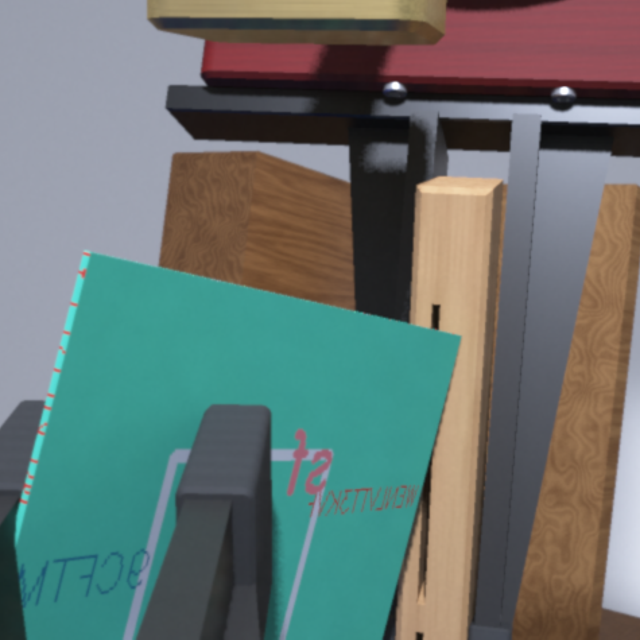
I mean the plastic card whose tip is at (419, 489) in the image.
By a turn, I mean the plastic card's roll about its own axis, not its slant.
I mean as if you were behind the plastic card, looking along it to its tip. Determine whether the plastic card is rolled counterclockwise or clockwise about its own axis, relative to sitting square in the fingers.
clockwise
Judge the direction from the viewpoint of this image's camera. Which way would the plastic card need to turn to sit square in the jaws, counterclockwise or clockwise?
counterclockwise
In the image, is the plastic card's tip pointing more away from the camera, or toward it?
away
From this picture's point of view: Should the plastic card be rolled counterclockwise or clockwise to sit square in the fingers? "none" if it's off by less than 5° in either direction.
counterclockwise
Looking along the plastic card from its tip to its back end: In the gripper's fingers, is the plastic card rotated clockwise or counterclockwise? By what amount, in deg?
15.6° counterclockwise
